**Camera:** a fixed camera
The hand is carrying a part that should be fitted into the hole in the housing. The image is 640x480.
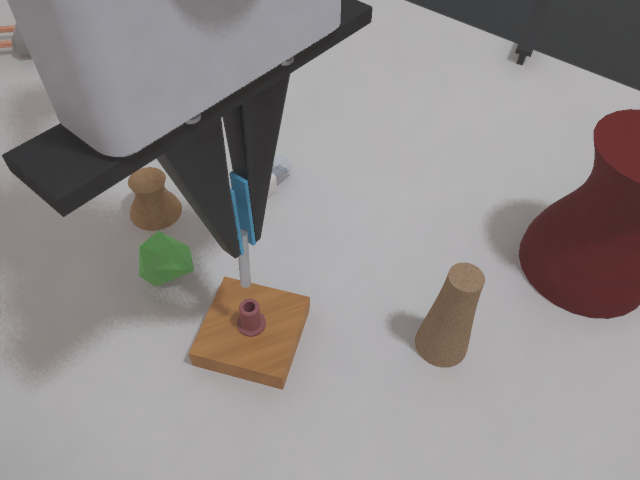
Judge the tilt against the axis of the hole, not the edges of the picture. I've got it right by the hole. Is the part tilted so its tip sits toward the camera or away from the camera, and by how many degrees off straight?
Tip toward the camera, 5°

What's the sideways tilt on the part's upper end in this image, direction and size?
Right, 2°
